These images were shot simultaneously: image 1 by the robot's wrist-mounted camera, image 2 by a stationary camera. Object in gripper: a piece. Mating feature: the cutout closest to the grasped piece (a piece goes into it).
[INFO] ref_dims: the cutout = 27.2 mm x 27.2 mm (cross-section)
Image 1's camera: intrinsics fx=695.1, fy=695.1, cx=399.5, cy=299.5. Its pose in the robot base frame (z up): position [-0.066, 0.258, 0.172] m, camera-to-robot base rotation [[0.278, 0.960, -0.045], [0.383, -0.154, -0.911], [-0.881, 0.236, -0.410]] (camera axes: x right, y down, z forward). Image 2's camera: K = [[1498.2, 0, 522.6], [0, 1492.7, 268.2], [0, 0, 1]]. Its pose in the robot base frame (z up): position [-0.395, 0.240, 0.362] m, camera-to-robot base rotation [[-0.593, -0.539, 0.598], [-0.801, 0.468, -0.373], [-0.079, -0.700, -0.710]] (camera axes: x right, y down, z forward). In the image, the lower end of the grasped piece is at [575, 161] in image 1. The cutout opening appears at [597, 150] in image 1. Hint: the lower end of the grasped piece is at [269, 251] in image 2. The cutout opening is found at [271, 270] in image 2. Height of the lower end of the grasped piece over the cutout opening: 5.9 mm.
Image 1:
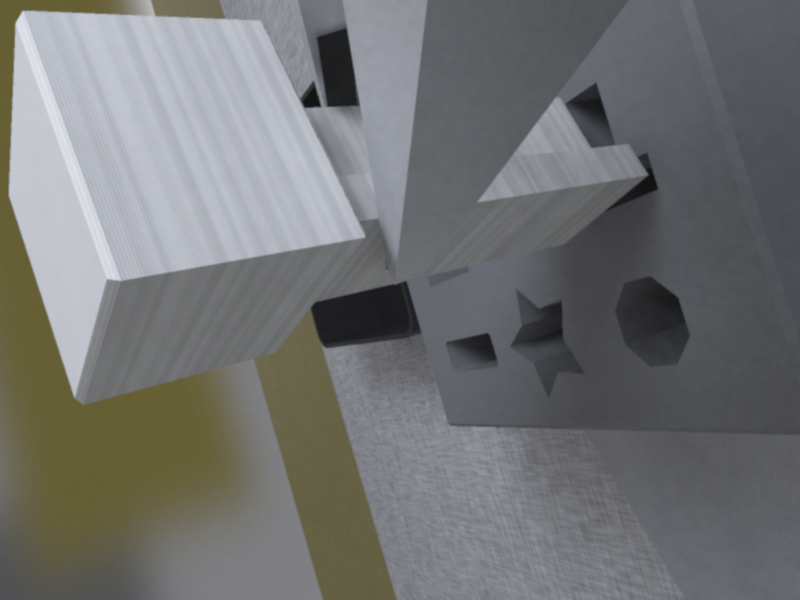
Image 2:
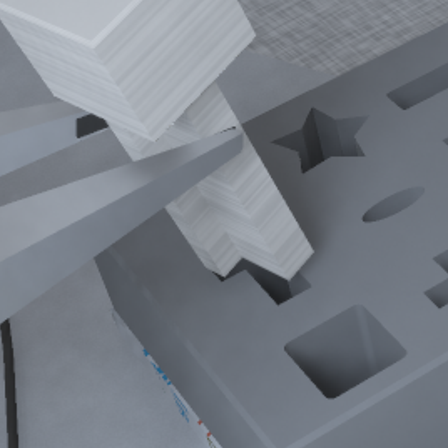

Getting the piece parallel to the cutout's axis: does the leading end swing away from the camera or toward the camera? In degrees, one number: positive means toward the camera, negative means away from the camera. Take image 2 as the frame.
4
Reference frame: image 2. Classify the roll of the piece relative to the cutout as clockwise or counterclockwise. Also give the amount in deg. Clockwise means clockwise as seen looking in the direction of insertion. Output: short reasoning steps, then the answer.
Across its leading end, its midline runs from [240, 283] to [297, 219]
Matched to the cutout, that would run from [233, 277] to [304, 225]
So it's rolled about 16° counterclockwise
So: Counterclockwise, 16°
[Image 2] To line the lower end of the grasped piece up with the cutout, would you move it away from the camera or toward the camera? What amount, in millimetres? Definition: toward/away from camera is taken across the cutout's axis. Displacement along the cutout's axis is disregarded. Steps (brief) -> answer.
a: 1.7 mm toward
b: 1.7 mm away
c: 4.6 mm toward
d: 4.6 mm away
Image 2: leading end at [269, 251], cutout at [271, 270]
Image 1: leading end at [575, 161], cutout at [597, 150]
Let g be the gap along the axis, d the offset away from image 2's camera, and s the offset to the right in image 2
s ≈ 0.8 mm
In image 2 it looks 5.4 mm out along the axis: 0.73 g + 0.69 d = 5.4
In image 1 it looks 1.6 mm across the axis (down is positive): 0.99 d - 0.11 s = 1.6
Solving: g = 5.8 mm, d = 1.7 mm
So: a
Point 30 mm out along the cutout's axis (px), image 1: [487, 171]
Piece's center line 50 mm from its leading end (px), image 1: [401, 183]
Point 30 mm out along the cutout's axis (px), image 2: [250, 194]
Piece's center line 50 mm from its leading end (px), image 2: [198, 137]
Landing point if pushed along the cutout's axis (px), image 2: [273, 265]
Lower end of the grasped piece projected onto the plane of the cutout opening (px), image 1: [595, 157]
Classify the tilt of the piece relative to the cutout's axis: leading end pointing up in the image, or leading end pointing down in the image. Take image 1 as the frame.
Down
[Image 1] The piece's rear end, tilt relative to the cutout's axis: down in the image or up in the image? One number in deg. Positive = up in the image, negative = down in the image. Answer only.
3
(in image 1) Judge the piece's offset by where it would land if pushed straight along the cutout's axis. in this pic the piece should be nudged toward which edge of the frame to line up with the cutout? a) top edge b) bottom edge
a
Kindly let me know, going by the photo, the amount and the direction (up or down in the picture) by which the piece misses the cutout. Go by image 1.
Down, 1.6 mm
